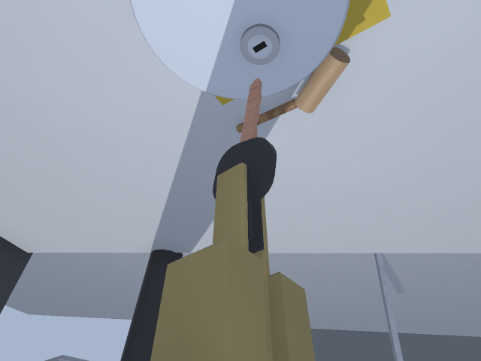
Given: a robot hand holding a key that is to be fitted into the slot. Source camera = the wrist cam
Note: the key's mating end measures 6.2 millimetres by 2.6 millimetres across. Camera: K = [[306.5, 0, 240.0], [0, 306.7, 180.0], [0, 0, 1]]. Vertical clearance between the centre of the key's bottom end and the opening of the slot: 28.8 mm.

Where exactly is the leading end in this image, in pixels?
x=258, y=80
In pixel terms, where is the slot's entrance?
x=259, y=47
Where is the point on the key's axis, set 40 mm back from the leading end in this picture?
x=245, y=159
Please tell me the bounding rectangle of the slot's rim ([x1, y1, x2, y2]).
[252, 40, 267, 53]
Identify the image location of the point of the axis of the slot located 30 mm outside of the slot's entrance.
x=256, y=83
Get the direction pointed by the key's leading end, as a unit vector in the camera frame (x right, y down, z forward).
[0.14, -0.88, 0.46]
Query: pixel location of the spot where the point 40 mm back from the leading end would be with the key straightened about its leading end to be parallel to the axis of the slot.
x=252, y=147
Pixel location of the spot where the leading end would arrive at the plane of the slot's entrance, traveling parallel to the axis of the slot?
x=261, y=46
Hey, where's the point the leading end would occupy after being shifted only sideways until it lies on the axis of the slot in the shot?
x=256, y=81
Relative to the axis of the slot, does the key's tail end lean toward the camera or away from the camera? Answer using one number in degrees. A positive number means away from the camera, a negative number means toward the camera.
10.3
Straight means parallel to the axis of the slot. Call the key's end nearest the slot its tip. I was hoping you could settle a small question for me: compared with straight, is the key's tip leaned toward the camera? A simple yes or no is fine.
Yes
